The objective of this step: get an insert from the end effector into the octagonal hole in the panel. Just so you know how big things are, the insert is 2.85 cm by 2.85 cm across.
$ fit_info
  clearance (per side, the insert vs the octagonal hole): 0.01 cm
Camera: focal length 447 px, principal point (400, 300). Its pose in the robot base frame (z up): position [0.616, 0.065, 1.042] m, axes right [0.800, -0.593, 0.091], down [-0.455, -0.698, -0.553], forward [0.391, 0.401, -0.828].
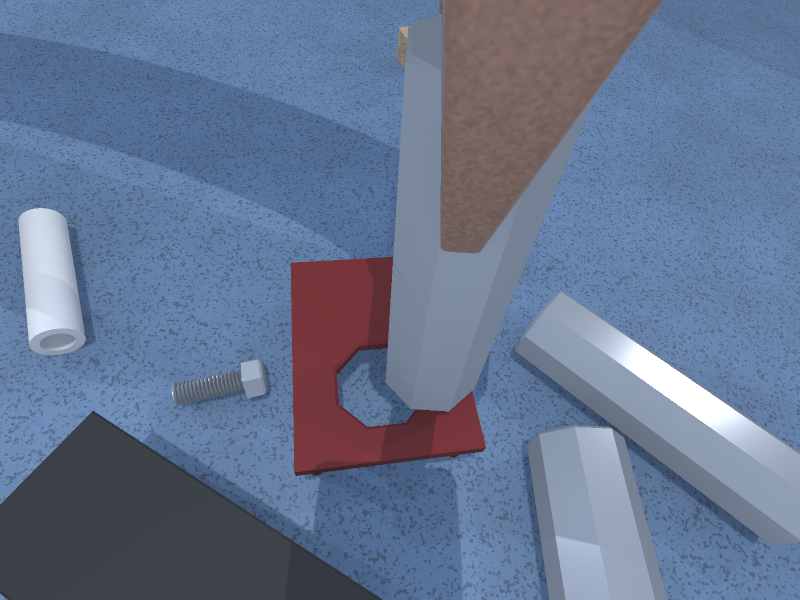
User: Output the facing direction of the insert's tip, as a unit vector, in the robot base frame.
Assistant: [-0.01, -0.08, -1.00]
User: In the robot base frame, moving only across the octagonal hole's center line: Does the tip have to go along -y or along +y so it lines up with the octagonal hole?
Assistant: +y
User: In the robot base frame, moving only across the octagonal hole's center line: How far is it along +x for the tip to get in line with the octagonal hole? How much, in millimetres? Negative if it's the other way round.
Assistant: -14
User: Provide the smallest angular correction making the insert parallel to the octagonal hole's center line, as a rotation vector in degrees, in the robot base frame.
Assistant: [4, -1, 0]
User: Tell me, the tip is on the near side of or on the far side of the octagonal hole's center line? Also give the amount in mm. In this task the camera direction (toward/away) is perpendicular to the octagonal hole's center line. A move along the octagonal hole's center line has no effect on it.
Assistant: far side, 6 mm
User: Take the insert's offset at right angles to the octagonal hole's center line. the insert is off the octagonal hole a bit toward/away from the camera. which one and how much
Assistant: away, 6 mm
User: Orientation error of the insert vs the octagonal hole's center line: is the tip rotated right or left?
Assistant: right
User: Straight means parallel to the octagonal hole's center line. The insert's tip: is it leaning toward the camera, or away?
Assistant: toward
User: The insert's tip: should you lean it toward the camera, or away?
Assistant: away
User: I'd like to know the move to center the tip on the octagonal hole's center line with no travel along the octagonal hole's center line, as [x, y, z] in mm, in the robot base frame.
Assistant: [-14.1, 7.3, 0.0]
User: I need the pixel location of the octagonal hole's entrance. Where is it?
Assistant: (381, 381)
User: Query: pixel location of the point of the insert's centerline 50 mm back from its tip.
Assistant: (452, 269)
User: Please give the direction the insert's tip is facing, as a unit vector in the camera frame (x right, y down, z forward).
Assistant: [-0.05, 0.61, 0.79]
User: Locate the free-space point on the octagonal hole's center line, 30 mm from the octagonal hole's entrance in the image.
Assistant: (387, 337)
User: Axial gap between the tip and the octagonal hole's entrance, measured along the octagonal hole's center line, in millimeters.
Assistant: 4 mm
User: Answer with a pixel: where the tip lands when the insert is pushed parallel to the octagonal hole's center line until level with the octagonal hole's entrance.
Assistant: (427, 376)
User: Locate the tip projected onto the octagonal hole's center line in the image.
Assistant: (382, 375)
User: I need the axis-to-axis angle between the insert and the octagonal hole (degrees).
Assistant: 4 degrees
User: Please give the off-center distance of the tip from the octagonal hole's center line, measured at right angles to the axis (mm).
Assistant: 16 mm
